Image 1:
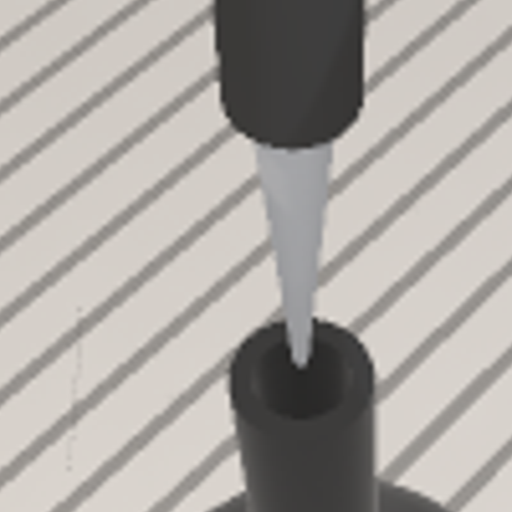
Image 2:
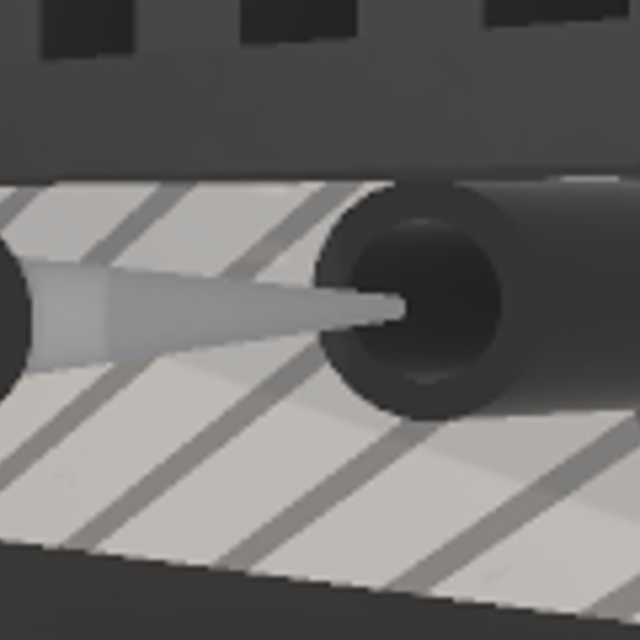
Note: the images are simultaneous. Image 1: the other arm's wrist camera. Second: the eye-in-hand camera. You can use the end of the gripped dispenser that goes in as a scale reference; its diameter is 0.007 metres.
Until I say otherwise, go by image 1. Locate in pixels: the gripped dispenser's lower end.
(300, 359)
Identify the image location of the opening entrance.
(301, 377)
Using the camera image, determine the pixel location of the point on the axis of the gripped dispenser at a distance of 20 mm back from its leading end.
(296, 222)
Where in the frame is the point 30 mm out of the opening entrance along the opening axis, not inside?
(281, 167)
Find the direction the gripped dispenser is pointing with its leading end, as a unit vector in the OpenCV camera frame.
[-0.07, 0.46, 0.88]
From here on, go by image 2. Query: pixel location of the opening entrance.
(422, 299)
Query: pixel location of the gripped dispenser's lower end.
(394, 307)
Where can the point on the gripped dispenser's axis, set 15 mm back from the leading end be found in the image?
(214, 312)
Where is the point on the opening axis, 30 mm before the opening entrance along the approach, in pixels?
(68, 308)
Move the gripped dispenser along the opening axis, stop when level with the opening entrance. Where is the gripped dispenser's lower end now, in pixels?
(420, 307)
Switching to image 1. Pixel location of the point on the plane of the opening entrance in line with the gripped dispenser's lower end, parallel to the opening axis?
(302, 374)
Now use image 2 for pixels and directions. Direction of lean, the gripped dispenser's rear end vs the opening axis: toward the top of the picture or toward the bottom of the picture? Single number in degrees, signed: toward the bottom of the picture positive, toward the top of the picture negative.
0
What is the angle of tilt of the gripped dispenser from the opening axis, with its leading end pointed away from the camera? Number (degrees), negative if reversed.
-2
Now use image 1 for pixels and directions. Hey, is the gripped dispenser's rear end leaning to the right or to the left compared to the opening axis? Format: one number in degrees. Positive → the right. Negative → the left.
2
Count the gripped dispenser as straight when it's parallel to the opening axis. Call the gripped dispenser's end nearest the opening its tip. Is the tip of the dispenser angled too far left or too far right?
Too far left
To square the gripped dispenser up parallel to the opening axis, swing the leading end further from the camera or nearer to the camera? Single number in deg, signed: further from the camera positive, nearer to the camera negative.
0
